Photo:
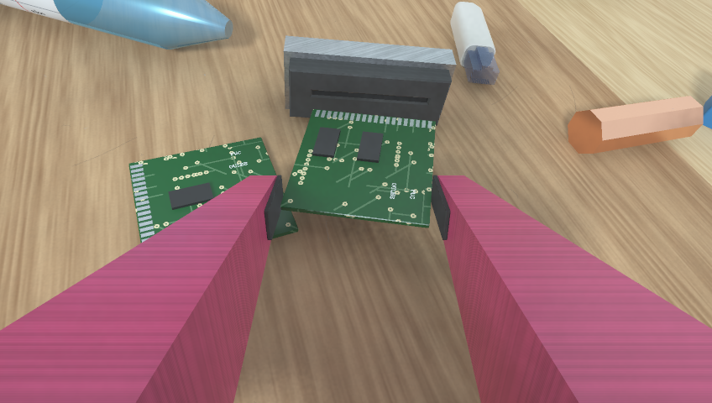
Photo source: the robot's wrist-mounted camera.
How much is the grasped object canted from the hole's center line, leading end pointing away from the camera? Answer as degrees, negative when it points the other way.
2

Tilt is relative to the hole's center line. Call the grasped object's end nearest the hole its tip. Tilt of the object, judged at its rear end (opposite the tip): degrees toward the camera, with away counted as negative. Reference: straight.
2°

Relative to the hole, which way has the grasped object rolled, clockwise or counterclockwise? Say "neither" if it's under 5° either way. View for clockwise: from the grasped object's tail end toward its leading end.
counterclockwise

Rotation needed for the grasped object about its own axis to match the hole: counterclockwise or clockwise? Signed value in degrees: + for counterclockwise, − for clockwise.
-6

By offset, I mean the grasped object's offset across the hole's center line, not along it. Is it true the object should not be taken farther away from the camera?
No

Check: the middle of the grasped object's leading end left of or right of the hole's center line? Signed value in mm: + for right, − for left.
0.5

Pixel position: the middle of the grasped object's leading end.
(373, 116)

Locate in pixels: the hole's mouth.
(370, 97)

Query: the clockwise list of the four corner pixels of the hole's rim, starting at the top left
(312, 91), (428, 99), (427, 103), (311, 95)

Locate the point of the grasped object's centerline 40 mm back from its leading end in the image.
(355, 207)

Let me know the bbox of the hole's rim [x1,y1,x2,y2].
[311, 91, 428, 103]

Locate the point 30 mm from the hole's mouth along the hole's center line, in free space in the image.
(375, 157)

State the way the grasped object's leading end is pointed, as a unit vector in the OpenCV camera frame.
[0.15, -0.77, 0.62]

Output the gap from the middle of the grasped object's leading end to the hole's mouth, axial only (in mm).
12.5 mm
